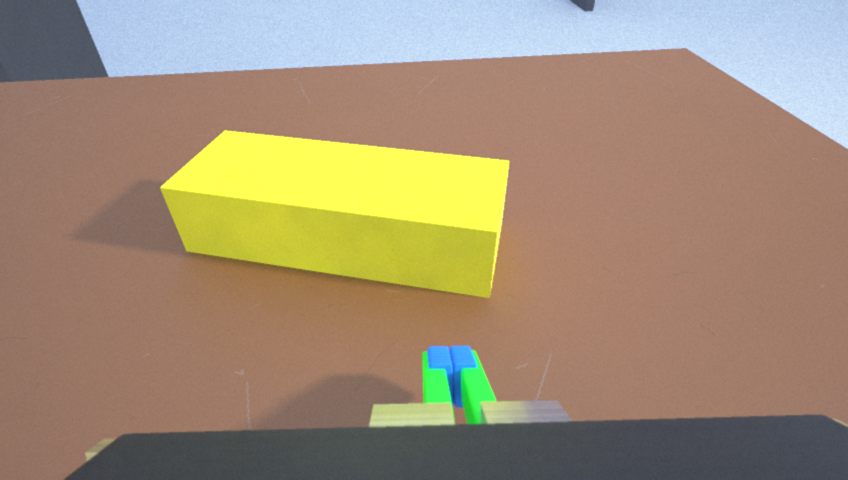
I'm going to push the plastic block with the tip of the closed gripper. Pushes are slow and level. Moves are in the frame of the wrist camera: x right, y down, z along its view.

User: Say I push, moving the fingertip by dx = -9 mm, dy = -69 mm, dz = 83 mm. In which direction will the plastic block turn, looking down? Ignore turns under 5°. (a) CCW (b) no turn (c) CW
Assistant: a
